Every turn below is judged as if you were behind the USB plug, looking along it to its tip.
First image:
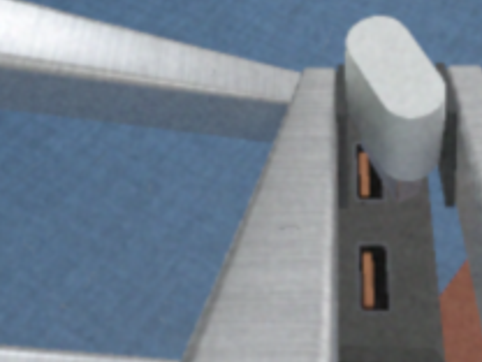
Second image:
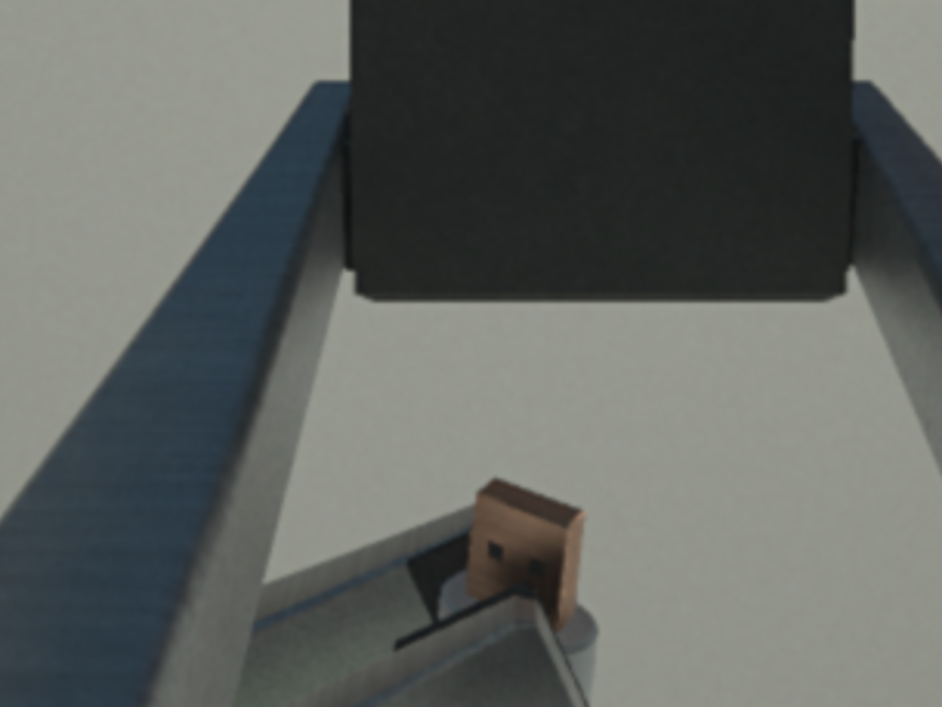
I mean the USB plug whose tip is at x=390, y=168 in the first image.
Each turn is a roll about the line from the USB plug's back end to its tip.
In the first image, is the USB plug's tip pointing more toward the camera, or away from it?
away
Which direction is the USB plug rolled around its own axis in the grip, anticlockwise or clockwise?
anticlockwise
